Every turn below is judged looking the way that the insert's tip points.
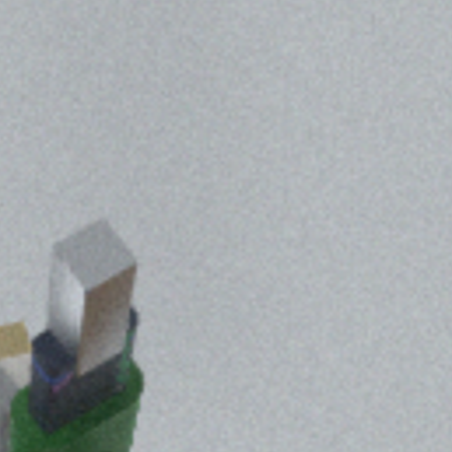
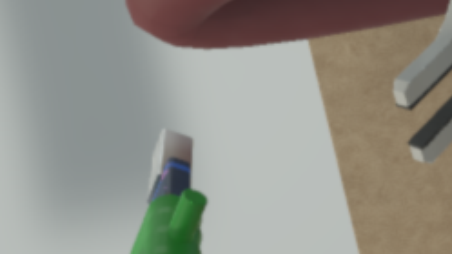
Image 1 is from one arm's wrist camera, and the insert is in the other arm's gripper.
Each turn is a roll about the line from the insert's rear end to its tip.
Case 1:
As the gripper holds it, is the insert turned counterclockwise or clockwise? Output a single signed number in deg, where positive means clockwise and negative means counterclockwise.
19
